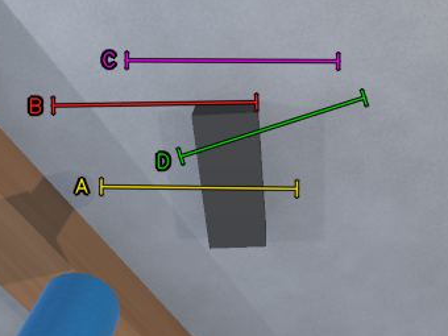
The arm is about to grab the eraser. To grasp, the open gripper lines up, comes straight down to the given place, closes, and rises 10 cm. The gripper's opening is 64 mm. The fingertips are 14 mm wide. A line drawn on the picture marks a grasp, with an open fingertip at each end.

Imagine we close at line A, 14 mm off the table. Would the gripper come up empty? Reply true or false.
true
